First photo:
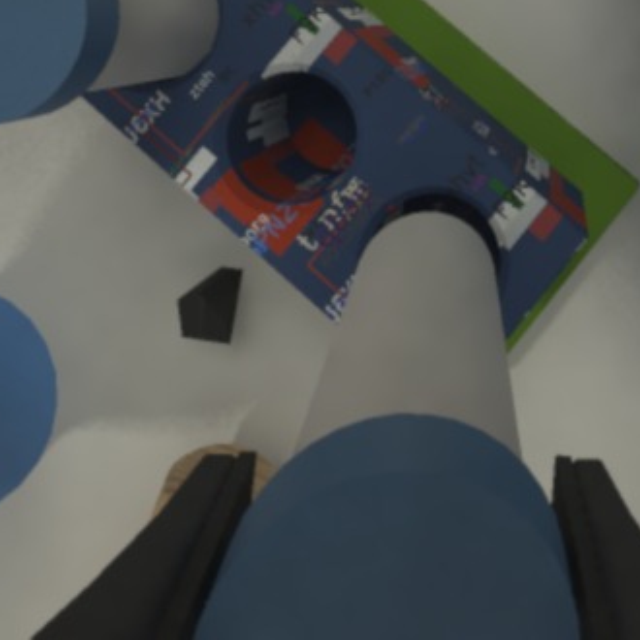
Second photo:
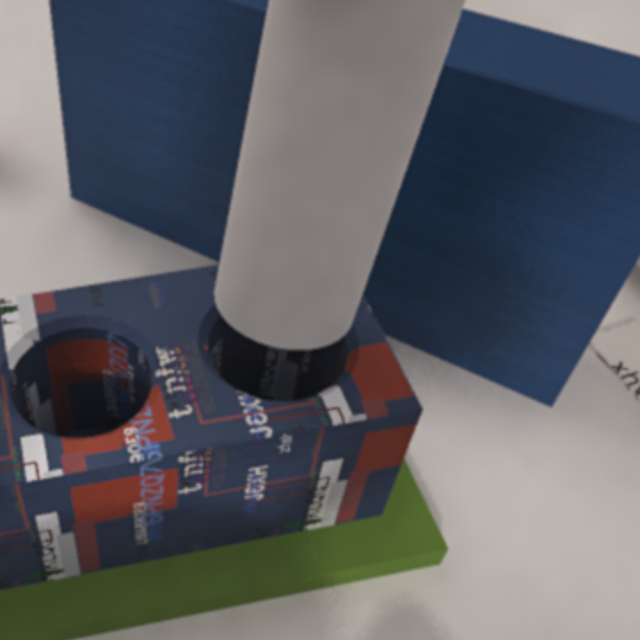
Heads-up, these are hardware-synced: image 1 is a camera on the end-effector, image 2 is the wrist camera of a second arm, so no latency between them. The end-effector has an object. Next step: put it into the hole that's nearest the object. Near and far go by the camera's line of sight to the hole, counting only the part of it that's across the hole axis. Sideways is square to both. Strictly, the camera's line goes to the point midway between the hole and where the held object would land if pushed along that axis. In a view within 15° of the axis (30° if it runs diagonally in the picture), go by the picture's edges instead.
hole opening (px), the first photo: (432, 265)
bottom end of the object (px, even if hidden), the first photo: (425, 280)
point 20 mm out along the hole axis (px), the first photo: (415, 300)
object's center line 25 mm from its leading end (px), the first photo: (420, 337)
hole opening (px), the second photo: (277, 340)
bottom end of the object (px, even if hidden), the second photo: (282, 305)
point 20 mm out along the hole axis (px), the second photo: (288, 270)
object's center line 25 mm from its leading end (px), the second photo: (311, 199)
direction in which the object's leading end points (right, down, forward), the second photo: [-0.08, 0.69, 0.71]
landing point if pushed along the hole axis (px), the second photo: (277, 339)
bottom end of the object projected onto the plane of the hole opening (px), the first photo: (433, 264)
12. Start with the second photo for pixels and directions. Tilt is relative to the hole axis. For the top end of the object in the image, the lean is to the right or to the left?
right
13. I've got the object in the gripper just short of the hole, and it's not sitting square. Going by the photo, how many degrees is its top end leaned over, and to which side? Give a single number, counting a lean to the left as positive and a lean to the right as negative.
-5°
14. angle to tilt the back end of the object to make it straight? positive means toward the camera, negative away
+6°
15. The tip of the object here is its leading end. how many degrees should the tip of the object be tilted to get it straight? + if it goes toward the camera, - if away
-6°
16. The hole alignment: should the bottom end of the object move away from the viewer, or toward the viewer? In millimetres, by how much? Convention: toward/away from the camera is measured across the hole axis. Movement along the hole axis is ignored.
0.3 mm toward
